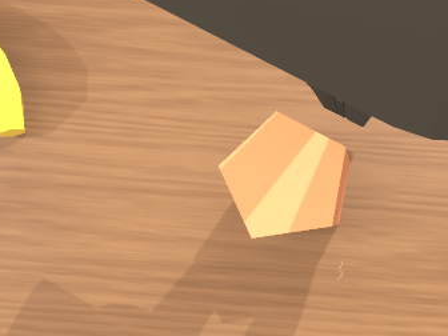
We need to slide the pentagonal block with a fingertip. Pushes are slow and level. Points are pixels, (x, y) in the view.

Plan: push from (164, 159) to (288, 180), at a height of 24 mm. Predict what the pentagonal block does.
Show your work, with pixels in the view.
In the view, it goes mostly right.
The center of mass is at (294, 181).
The push's line passes through the center of mass.
Pushing right, through the center of mass, slides it with almost no turn.
Answer: It slides along with almost no turn.
